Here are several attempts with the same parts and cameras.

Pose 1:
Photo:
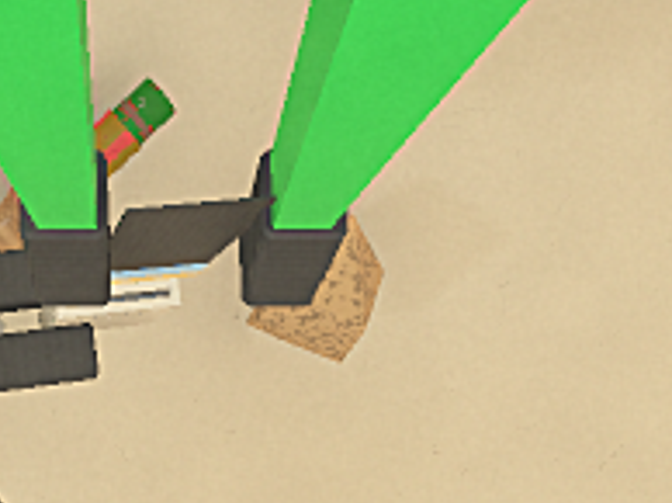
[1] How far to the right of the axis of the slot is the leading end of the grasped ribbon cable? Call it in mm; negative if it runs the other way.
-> 0
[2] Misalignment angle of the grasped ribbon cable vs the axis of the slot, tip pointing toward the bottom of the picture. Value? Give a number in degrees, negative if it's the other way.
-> -1
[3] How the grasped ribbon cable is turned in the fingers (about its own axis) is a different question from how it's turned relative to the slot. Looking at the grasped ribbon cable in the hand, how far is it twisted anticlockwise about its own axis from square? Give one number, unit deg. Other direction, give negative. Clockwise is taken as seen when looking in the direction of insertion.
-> 7
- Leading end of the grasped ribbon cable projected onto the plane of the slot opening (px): [117, 298]

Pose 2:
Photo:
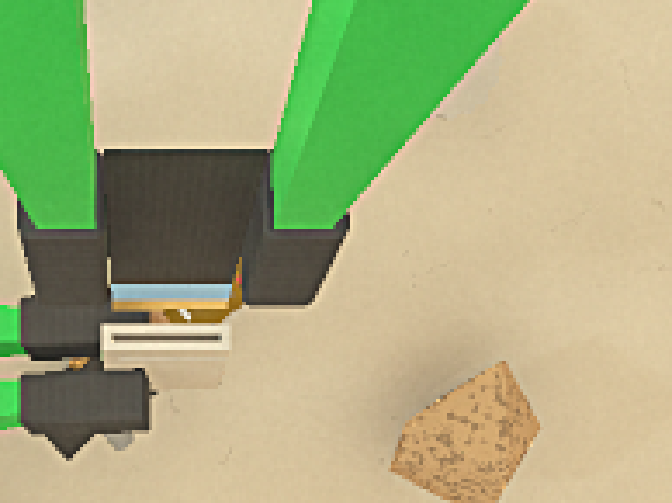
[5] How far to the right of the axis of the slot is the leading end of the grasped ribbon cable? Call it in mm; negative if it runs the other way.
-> 0
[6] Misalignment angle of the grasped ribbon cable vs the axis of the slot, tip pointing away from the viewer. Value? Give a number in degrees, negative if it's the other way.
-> 0
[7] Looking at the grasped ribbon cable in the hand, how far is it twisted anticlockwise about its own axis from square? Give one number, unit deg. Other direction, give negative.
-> 0
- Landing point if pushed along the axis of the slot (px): [166, 337]

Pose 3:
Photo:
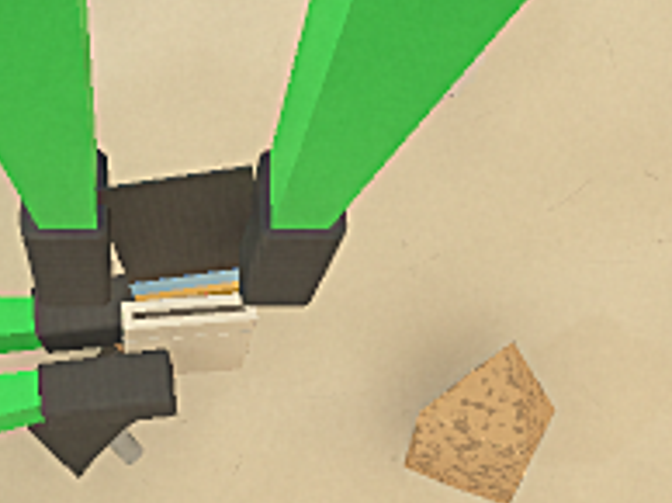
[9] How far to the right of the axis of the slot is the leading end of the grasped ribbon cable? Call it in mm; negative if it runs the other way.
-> 0
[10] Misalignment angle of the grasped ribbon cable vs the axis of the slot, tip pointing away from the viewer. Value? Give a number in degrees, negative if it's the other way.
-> 10
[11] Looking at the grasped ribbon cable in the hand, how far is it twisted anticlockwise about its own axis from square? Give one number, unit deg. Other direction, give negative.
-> 7
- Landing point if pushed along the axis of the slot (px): [189, 310]

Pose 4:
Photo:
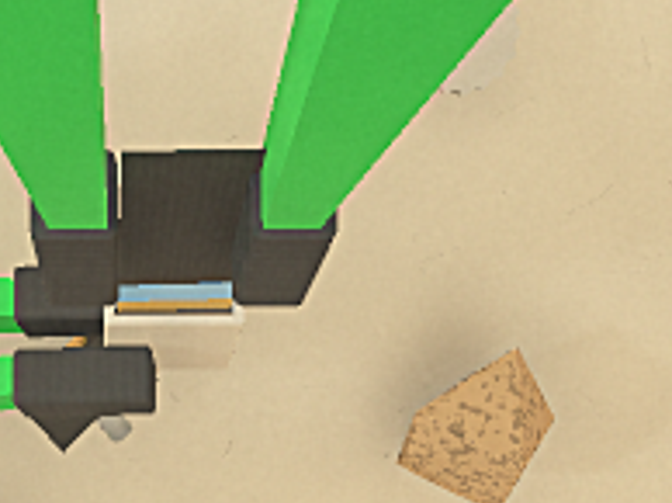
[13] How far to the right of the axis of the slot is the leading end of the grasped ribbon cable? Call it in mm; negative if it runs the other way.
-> 0
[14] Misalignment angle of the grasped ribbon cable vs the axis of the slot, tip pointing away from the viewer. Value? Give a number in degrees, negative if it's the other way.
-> 0
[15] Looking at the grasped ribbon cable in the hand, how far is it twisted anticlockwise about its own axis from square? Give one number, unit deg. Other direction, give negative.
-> 2
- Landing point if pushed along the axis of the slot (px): [174, 308]

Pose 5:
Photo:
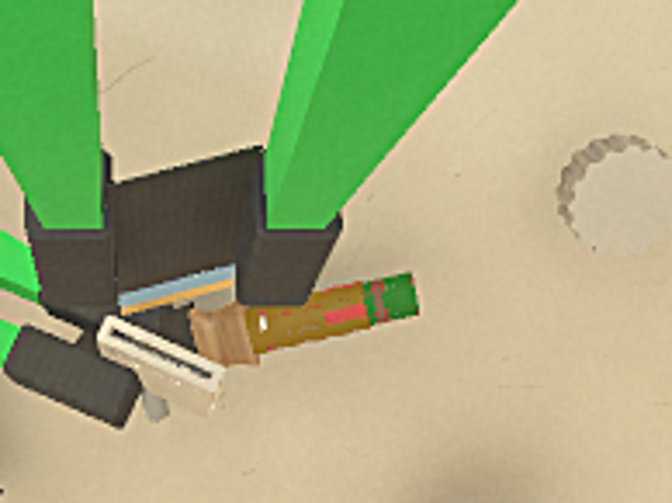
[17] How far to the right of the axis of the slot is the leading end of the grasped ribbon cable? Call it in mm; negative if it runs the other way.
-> 2
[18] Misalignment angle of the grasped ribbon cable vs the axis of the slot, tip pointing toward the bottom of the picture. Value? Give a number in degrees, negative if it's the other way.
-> 0
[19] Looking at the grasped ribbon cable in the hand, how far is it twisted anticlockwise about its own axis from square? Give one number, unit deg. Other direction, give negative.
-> 15
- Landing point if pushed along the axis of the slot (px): [175, 320]

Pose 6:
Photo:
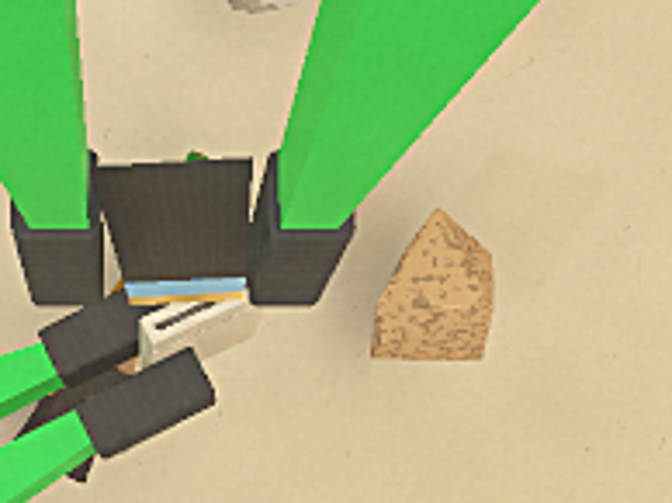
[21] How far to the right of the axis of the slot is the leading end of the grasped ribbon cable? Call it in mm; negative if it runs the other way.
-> -3
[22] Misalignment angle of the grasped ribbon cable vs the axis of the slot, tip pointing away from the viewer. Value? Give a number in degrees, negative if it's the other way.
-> 4
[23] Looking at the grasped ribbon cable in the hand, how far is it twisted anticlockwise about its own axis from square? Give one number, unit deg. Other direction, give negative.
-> 1
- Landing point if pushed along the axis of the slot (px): [184, 316]

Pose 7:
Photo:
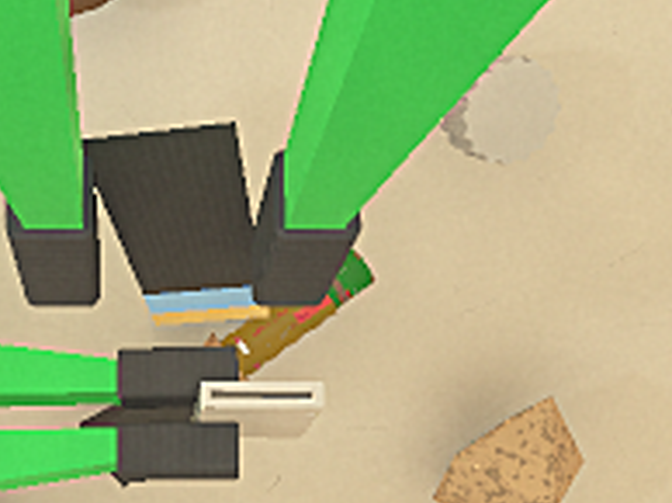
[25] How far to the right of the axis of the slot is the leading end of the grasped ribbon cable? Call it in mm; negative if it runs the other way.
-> -12
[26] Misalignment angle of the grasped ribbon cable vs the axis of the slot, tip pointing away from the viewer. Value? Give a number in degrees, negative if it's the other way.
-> -1
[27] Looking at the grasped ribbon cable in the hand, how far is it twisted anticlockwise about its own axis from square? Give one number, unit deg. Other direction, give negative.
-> -1
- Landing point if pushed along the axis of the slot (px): [201, 362]

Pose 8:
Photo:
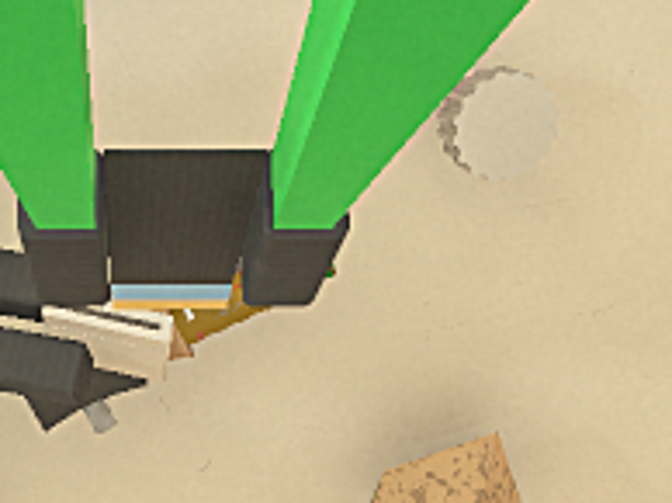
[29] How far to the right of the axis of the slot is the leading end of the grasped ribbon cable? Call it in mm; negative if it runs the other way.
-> 9
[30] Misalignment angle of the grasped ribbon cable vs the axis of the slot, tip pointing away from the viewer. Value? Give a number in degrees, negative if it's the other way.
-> 0
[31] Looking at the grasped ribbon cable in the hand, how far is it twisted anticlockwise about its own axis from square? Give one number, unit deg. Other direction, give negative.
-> 0
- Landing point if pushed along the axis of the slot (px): [166, 335]
